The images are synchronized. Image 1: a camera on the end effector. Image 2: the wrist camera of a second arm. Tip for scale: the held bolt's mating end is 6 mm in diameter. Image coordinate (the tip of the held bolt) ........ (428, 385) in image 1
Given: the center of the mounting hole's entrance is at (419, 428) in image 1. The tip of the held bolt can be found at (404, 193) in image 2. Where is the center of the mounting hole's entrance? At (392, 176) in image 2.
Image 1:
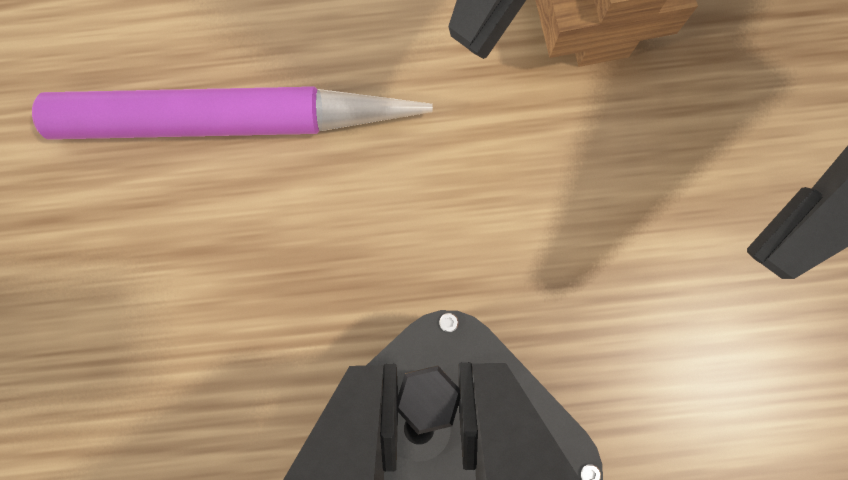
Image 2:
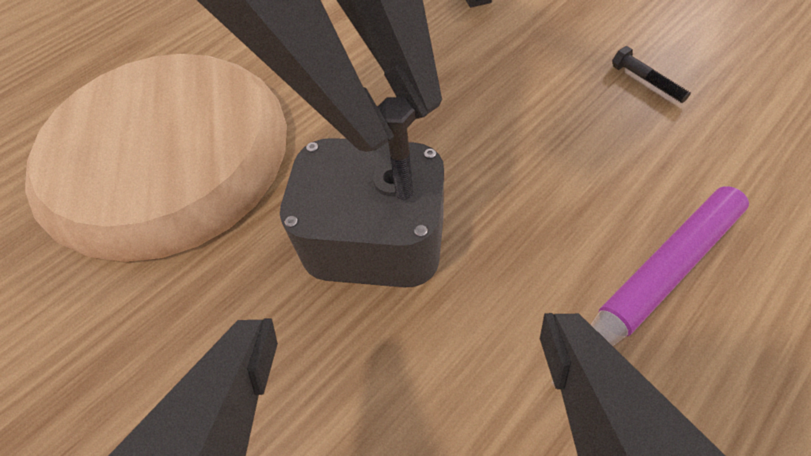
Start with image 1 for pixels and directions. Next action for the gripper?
Shift the held bolt 1.8 mm left and 8.7 mm down in the image. Then slide it straight in.
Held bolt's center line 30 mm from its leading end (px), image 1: (428, 396)
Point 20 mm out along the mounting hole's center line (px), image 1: (417, 439)
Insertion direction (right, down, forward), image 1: [0.01, 0.17, 0.98]
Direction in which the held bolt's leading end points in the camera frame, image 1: [0.00, 0.15, 0.99]
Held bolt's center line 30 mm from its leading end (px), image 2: (396, 127)
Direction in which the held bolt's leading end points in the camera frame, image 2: [0.07, 0.54, 0.84]
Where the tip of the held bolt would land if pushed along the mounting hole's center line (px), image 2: (404, 195)
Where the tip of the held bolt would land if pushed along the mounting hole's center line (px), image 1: (428, 385)
